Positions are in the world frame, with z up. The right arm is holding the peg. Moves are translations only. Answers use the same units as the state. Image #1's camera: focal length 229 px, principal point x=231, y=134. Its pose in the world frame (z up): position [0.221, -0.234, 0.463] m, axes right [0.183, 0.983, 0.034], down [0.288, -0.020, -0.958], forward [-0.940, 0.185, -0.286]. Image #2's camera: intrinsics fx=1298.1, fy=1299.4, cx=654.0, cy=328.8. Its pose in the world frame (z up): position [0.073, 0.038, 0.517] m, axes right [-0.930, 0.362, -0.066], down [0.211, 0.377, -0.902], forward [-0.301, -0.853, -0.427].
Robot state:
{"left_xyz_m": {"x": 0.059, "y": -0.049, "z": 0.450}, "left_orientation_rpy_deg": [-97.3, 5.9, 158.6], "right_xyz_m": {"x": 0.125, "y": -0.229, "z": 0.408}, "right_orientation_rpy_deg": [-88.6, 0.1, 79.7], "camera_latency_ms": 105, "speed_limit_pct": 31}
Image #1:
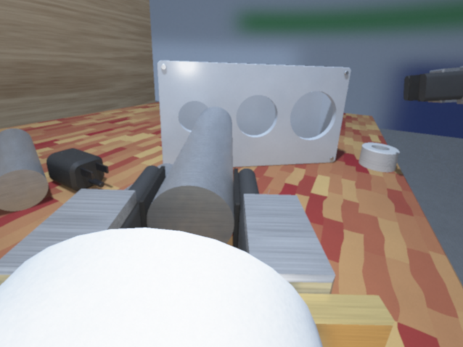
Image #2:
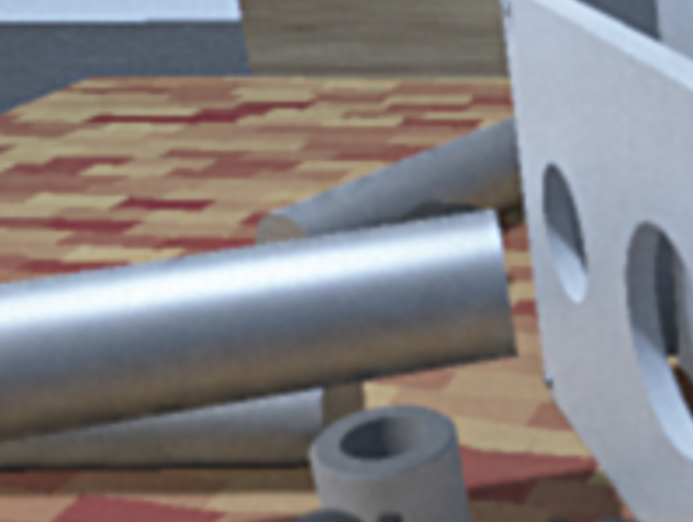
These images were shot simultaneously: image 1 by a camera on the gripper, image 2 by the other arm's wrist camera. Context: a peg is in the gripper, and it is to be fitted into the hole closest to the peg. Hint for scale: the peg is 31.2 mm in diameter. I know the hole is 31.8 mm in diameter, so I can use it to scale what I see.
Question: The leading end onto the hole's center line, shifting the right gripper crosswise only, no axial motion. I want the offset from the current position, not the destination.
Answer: {"x": 0.000, "y": -0.018, "z": 0.002}
